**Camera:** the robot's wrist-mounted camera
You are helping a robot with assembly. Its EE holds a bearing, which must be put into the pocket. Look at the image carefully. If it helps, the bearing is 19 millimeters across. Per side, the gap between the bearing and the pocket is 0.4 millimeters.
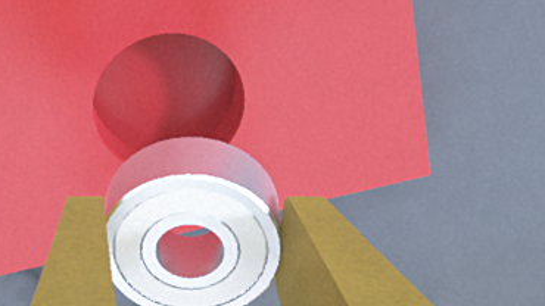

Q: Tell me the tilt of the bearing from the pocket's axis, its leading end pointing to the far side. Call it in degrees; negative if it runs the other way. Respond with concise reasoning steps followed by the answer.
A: If it were straight, the bearing would be seen about 30° from end-on
It's seen about 36° from end-on
Its back end leans 36 - 30 = 6° to the far side, so its leading end points to the near side
Answer: -6
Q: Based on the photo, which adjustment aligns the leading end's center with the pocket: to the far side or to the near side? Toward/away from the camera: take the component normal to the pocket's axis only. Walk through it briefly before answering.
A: Leading end at (190, 210), pocket at (168, 106)
Gap along the axis ≈ 23.9 mm
Pushed straight in, it lands at (168, 123)
Its miss has a component of 16.8 px to the far side
Scale that way ≈ 7.0 px/mm
Offset = 16.8 / 7.0 = 2.4 mm
Answer: Near side
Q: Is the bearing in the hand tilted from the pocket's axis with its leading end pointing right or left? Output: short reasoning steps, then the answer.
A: Leading end at (190, 210)
10 mm back along its center line: (189, 267)
If it were straight, that would be at (202, 257)
The difference has a component of 15.5 px left
At about 9.93 px/mm, that's 15.5 / 9.93 = 1.6 mm
Its back end leans asin(1.6 / 10) = 9° that way, so its leading end points right
Answer: Right
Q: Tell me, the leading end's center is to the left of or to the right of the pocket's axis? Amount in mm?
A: Left, 0.6 mm
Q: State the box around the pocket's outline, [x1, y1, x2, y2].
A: [93, 33, 244, 173]
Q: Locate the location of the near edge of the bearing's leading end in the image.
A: (170, 139)
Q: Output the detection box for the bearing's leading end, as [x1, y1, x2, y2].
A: [105, 137, 278, 276]
